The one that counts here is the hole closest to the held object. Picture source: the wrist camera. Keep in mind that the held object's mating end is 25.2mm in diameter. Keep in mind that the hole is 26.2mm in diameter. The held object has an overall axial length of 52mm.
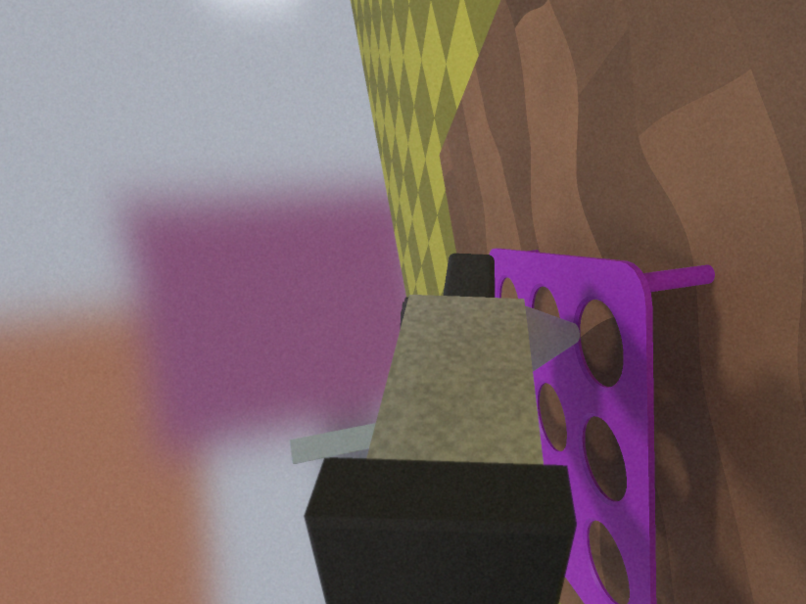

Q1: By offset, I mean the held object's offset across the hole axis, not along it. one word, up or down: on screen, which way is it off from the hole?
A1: up
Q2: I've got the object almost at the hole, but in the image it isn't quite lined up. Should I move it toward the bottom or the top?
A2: bottom
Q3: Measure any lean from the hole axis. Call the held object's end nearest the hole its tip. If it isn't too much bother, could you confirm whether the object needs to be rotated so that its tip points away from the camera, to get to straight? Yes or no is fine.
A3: No
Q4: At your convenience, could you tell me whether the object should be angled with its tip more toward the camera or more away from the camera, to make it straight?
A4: Toward
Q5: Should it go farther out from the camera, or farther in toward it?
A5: Farther in toward the camera, 11.9 mm.
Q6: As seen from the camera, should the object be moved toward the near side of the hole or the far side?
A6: near
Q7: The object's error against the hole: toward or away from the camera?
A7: Away
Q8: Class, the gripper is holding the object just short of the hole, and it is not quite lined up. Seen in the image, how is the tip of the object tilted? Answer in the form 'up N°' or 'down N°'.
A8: down 2°
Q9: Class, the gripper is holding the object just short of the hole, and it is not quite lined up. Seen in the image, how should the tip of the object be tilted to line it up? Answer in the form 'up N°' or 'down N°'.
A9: up 2°
